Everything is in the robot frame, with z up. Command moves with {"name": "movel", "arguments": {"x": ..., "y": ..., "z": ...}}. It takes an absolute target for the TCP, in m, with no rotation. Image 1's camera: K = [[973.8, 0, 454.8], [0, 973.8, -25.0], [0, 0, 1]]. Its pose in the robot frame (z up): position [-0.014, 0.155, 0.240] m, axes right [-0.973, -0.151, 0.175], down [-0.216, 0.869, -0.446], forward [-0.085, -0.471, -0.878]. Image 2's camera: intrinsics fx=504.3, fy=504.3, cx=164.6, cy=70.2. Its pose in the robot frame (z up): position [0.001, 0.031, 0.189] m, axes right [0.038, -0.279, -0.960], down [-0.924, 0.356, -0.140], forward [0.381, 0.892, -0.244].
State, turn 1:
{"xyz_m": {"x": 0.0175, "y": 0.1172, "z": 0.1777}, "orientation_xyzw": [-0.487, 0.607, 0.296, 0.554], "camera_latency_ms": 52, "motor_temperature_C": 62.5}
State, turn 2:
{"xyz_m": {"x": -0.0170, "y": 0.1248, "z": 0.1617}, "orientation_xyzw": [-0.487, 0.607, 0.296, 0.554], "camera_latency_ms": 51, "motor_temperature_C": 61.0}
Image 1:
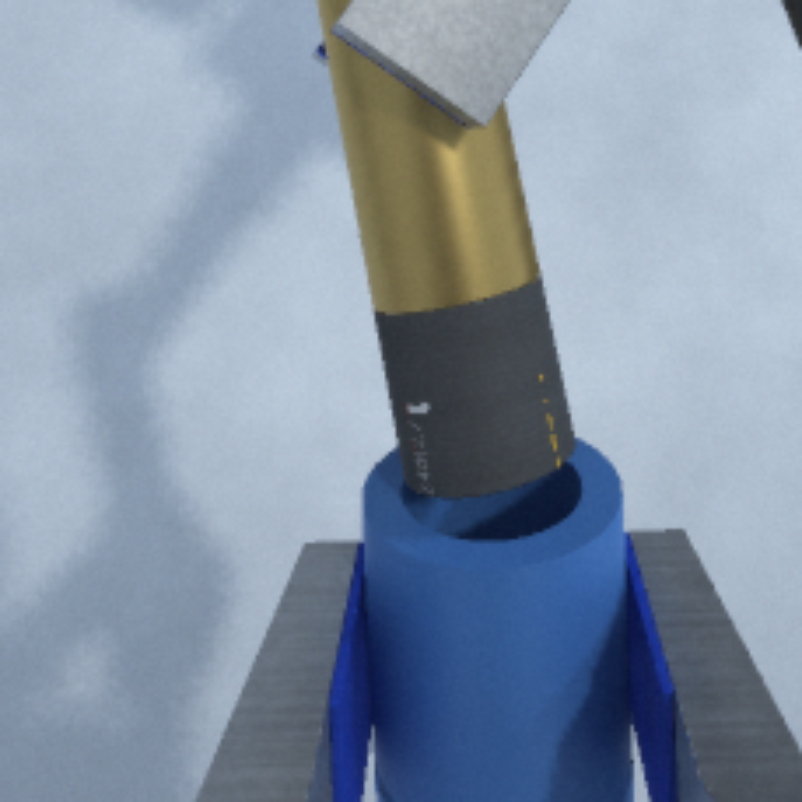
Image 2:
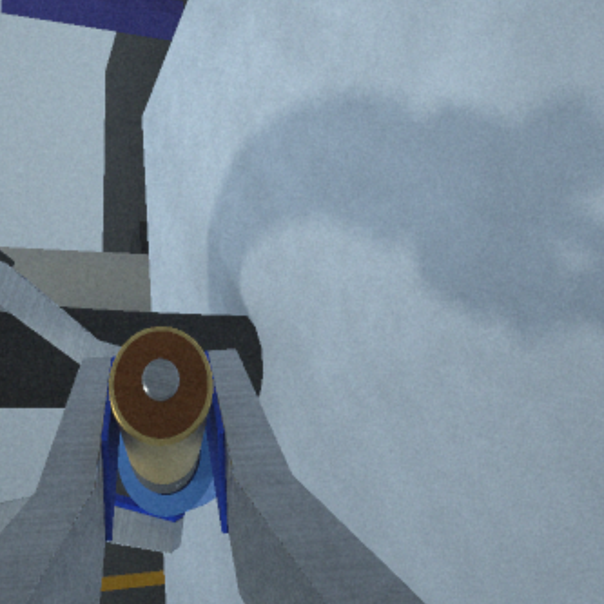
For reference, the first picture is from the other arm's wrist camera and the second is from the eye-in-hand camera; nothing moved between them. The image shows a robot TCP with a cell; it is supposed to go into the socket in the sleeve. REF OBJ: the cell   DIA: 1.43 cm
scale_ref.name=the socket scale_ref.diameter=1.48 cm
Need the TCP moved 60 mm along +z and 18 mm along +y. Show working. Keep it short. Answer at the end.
Now at {"x": -0.0170, "y": 0.1248, "z": 0.1617}
Move by {"x": 0.0000, "y": 0.0180, "z": 0.0600}
x: -0.0170 + 0.0000 = -0.0170
y: 0.1248 + 0.0180 = 0.1428
z: 0.1617 + 0.0600 = 0.2217
Answer: {"name": "movel", "arguments": {"x": -0.0170, "y": 0.1428, "z": 0.2217}}

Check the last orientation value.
[-0.487, 0.607, 0.296, 0.554]
